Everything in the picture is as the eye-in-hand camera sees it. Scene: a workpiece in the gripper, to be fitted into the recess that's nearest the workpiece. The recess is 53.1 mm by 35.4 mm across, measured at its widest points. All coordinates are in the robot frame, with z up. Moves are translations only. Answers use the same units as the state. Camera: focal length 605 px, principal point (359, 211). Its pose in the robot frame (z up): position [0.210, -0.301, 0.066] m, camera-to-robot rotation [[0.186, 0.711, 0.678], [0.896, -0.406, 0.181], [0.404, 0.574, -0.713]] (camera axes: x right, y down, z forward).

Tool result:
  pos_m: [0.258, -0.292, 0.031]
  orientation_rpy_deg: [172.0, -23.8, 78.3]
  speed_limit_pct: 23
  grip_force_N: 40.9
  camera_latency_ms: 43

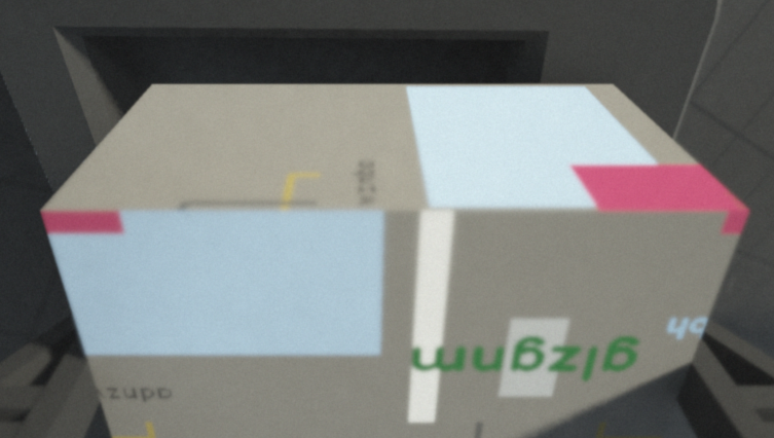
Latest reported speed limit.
23%
